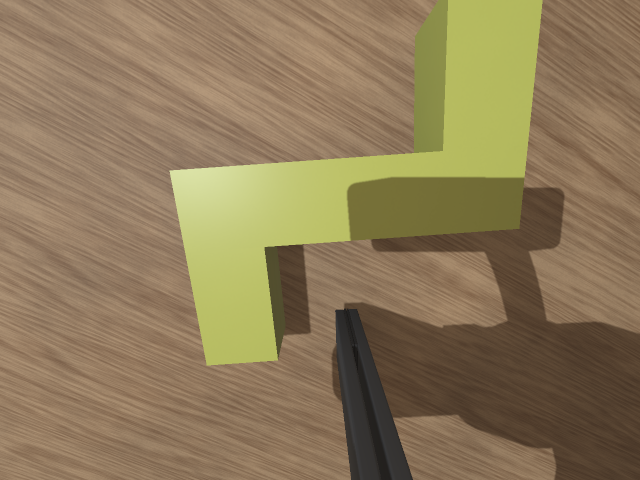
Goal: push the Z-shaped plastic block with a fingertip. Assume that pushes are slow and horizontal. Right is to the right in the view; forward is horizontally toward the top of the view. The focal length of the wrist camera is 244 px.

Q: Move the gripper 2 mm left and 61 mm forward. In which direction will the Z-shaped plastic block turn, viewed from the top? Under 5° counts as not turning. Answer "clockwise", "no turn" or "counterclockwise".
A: no turn

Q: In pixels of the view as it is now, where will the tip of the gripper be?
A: [344, 186]

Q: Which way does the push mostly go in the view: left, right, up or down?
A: up

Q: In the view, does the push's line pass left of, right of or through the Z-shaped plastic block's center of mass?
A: Through it
